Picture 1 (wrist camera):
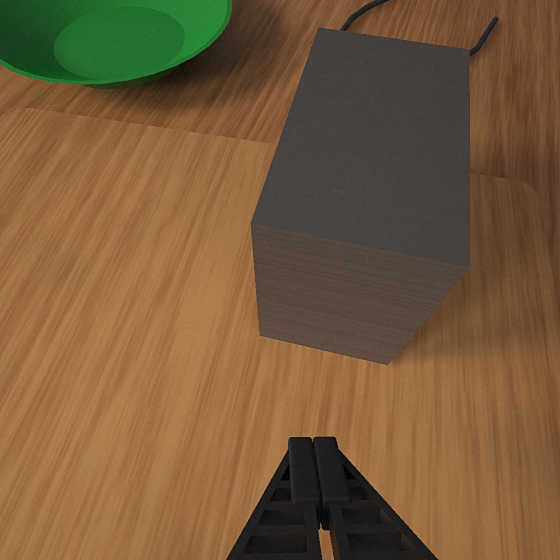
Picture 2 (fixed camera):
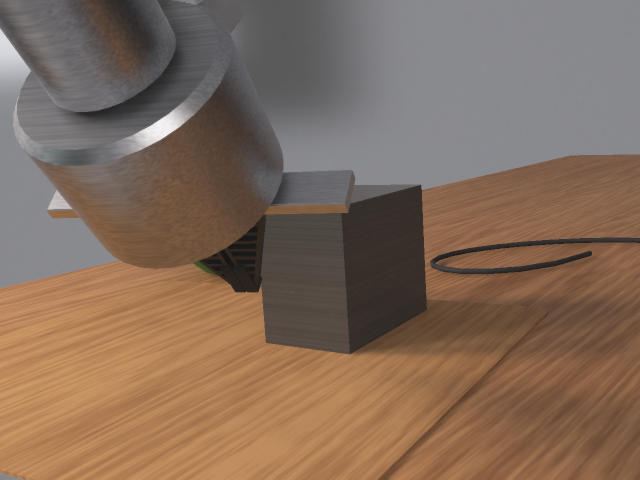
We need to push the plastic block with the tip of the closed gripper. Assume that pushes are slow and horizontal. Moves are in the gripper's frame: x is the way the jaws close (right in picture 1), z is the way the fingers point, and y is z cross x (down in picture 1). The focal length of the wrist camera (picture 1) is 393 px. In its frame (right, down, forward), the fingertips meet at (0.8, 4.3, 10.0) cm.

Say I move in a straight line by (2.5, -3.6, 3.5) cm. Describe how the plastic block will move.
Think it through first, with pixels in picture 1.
The push goes from (311, 450) to (382, 278).
In picture 1, it goes mostly up.
The center of mass is at (354, 205). Projected to the push's height, it's at (357, 195).
The push's line passes right of the center of mass.
Pushing up, right of the center of mass, turns it counterclockwise.
Answer: It slides, and turns counterclockwise by about 10° (seen from above).

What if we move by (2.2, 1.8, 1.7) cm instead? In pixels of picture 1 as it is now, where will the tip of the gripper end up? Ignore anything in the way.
(377, 461)

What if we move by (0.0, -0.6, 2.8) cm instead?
(303, 375)

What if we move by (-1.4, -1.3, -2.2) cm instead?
(253, 466)

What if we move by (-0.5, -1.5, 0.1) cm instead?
(291, 396)

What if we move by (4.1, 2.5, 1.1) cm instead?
(444, 495)
